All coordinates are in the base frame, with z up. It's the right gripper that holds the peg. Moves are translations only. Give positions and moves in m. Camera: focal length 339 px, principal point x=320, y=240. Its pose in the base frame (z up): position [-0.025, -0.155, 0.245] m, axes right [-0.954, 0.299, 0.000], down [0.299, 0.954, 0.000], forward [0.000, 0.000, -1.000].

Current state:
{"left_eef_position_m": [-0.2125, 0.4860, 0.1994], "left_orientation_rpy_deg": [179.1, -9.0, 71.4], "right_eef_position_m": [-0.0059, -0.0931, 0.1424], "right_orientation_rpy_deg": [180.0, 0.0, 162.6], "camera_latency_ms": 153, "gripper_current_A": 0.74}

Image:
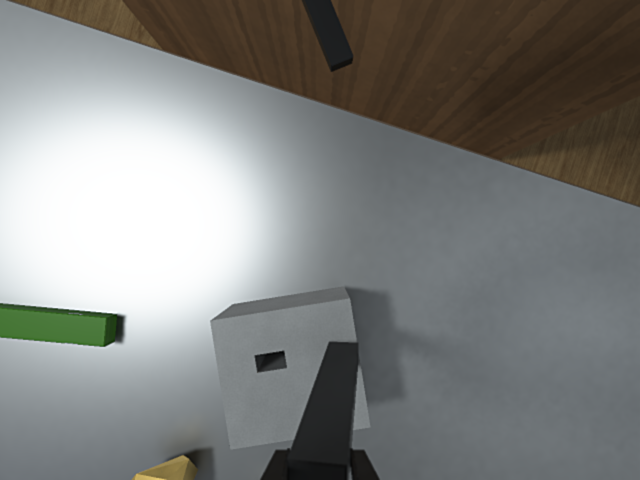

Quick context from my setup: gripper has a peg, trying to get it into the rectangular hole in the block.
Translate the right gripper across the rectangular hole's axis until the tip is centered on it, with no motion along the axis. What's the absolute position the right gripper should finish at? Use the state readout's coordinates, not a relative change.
[0.0360, -0.0988, 0.1424]

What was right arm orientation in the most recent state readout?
[180.0, 0.0, 162.6]

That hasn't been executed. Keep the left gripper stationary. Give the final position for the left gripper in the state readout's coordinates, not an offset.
[-0.2125, 0.4860, 0.1994]
